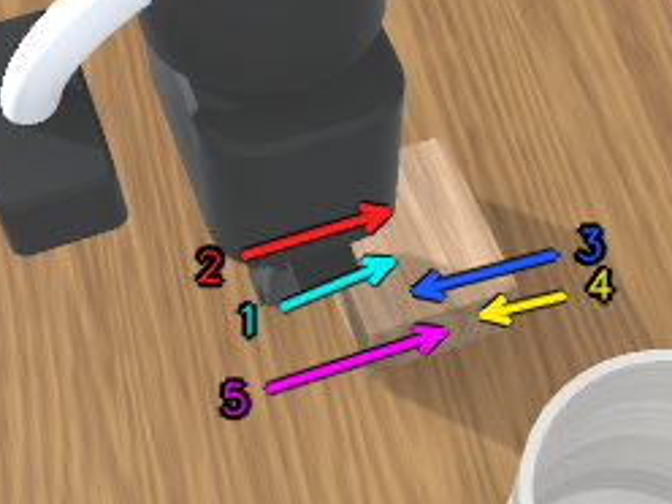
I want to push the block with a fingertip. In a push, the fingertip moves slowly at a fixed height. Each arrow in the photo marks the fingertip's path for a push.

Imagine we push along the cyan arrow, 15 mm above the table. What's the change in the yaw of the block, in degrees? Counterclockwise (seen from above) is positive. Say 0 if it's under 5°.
0
